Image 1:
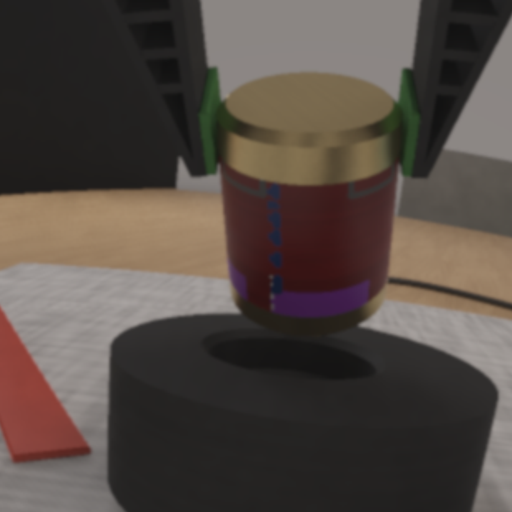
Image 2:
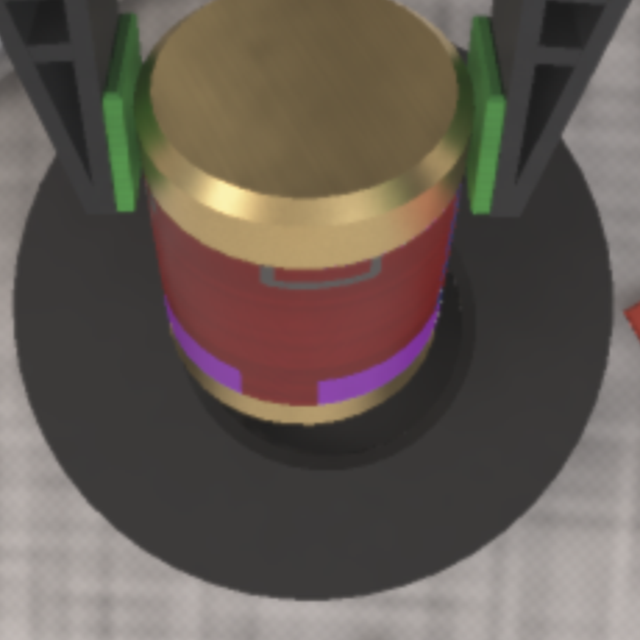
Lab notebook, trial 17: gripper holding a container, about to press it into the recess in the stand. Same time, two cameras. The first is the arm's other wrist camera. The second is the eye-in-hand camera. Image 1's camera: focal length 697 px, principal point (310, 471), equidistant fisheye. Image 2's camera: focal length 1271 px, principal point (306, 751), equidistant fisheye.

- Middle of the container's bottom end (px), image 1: (308, 291)
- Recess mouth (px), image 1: (293, 350)
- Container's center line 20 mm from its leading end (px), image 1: (308, 216)
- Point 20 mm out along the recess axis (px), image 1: (304, 266)
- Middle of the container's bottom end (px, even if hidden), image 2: (302, 314)
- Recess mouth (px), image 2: (325, 322)
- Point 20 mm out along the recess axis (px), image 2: (309, 314)
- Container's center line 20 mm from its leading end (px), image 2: (303, 228)
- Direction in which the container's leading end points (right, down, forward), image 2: [-0.01, 0.21, 0.98]
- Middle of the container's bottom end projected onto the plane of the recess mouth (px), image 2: (314, 320)
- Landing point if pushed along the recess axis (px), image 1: (300, 352)

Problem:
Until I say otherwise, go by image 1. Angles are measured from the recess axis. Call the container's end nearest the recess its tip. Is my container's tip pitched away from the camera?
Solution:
Yes.

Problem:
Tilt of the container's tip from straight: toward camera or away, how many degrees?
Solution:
Away, 29°

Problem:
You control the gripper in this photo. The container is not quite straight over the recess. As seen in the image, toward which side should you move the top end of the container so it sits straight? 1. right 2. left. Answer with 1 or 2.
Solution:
1

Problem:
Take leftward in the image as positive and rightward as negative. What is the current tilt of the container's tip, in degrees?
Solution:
-6°
